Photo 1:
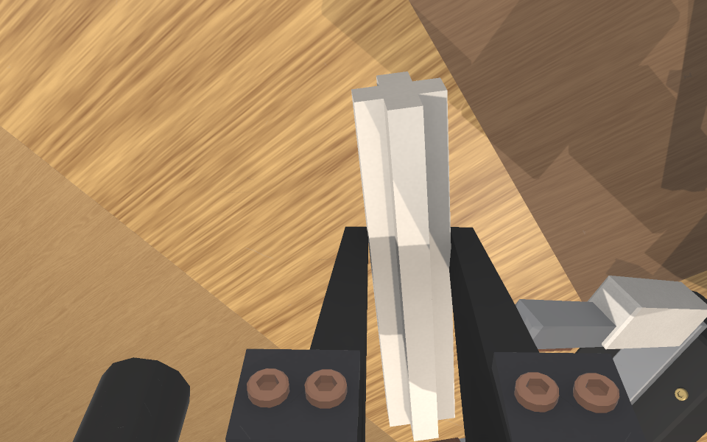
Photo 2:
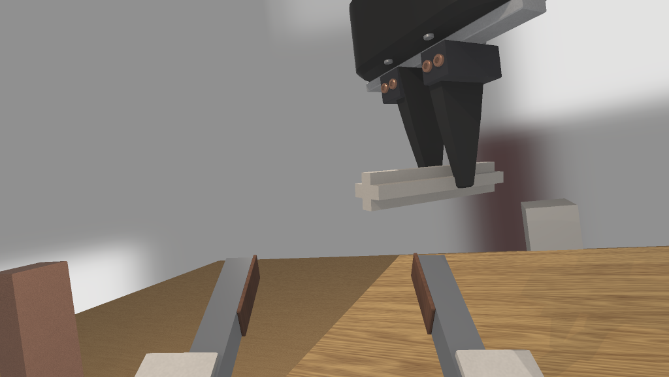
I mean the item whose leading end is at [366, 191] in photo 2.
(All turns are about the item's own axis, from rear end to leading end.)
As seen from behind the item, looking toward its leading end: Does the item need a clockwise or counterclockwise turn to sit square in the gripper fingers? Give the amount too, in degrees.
7 deg clockwise
